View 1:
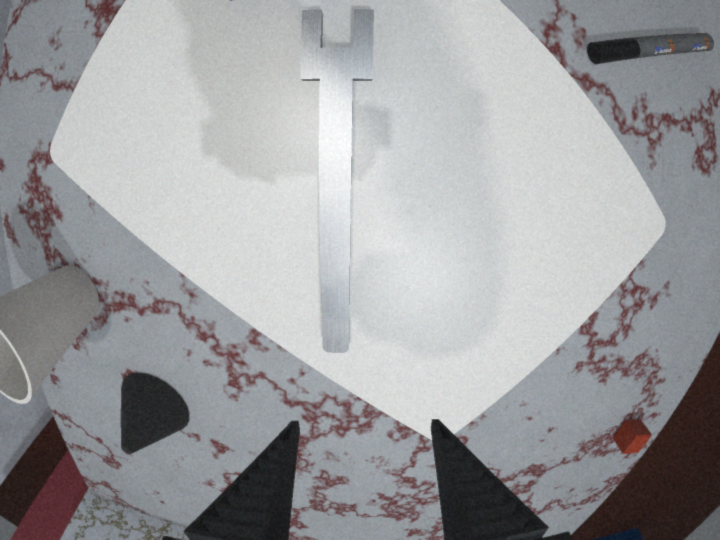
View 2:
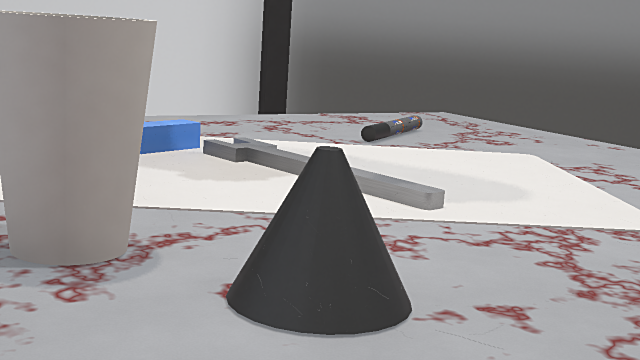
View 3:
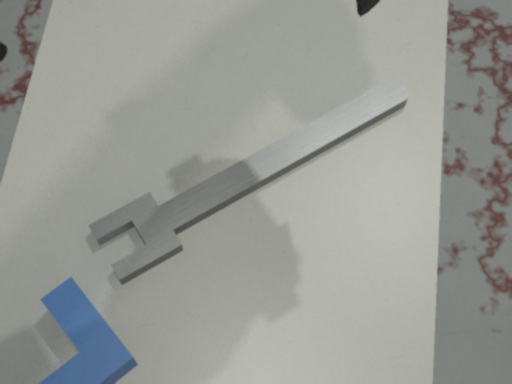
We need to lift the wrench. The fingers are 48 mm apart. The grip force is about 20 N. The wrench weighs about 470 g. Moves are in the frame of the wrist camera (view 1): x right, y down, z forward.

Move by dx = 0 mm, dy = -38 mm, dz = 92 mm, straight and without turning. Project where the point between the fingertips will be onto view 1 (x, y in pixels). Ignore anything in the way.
(363, 301)

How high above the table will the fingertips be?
45 mm

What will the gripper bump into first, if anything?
Nothing

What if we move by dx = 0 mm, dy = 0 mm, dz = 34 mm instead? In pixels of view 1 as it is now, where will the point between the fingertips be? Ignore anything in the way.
(364, 395)

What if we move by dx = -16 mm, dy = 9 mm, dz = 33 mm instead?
(329, 414)

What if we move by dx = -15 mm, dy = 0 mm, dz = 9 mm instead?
(327, 416)

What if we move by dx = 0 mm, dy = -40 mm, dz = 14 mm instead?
(365, 312)
